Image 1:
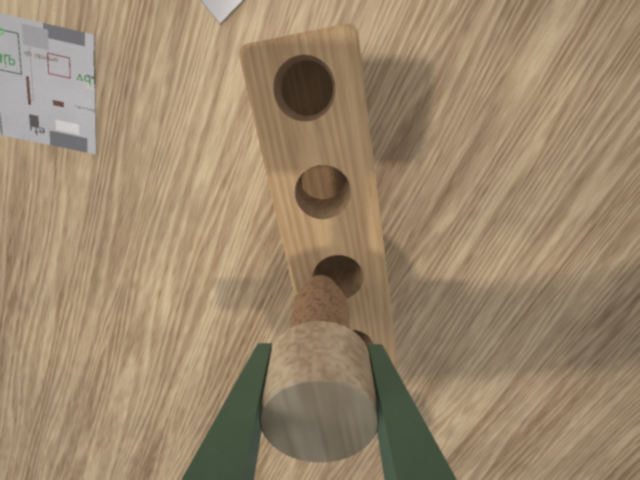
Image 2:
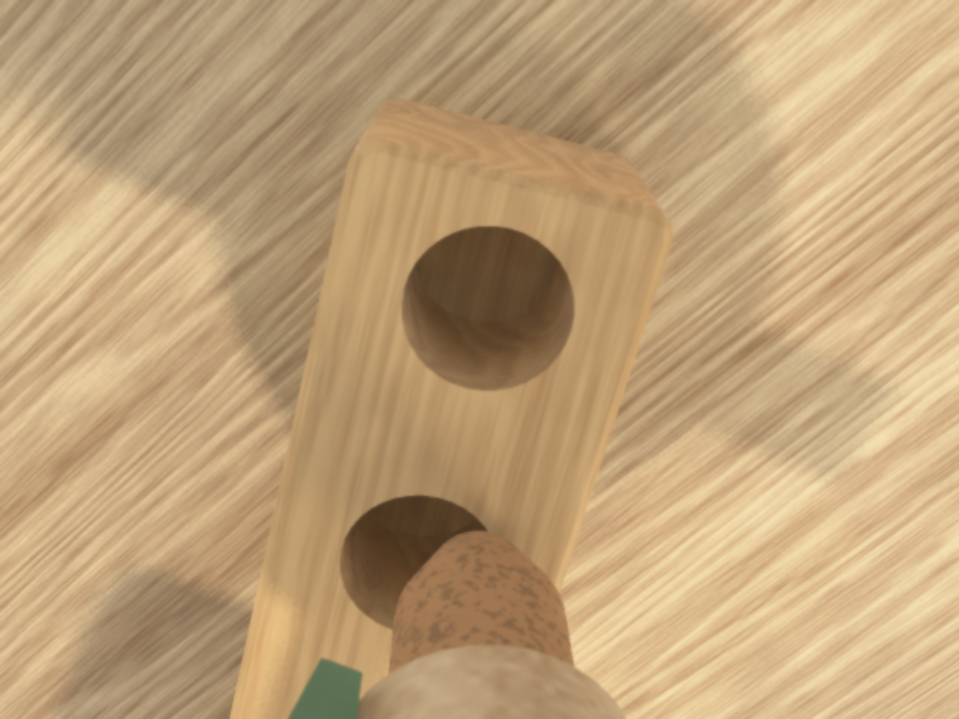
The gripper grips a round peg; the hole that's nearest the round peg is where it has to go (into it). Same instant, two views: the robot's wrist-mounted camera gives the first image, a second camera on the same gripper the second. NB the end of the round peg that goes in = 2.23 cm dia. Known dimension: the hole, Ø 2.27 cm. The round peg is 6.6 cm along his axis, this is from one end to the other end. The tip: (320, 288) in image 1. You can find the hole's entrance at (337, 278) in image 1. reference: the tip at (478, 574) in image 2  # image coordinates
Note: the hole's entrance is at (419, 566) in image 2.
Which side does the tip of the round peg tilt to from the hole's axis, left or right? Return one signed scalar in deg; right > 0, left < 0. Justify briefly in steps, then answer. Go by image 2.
Tip at (478, 574)
30 mm back along its center line: (482, 703)
If it were straight, that would be at (477, 710)
The difference has a component of 5.1 px right
At about 8.68 px/mm, that's 5.1 / 8.68 = 0.6 mm
Its rear end leans asin(0.6 / 30) = 1° that way, so its tip points left
So: -1
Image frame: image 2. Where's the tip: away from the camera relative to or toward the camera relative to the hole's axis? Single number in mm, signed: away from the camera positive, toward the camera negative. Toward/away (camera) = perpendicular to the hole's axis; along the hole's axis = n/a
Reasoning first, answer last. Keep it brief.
Image 2: tip at (478, 574), hole at (419, 566)
Image 1: tip at (320, 288), hole at (337, 278)
Let g be the gap along the axis, d the offset away from image 2's camera, and s the offset to the right in image 2
s ≈ 8.4 mm
In image 2 it looks 0.3 mm out along the axis: 0.51 g + 0.86 d - 0.04 s = 0.3
In image 1 it looks 3.9 mm out along the axis: 0.49 g - 0.84 d + 0.23 s = 3.9
Solving: g = 2.6 mm, d = -0.8 mm
So: -0.8
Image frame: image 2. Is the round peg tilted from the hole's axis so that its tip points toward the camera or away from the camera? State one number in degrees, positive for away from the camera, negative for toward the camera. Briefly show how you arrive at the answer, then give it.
If it were straight, the round peg would be seen about 31° from end-on
It's seen about 29° from end-on
Its rear end leans 31 - 29 = 2° toward the camera, so its tip points away from the camera
So: 2
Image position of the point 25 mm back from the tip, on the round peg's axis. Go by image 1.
(320, 325)
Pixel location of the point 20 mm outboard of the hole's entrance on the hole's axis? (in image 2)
(410, 649)
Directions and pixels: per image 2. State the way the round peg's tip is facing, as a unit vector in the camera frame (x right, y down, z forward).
[-0.02, -0.32, 0.95]
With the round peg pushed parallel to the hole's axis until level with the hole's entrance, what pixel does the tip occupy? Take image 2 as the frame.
(478, 564)
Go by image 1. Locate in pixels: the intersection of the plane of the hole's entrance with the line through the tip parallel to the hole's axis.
(320, 285)
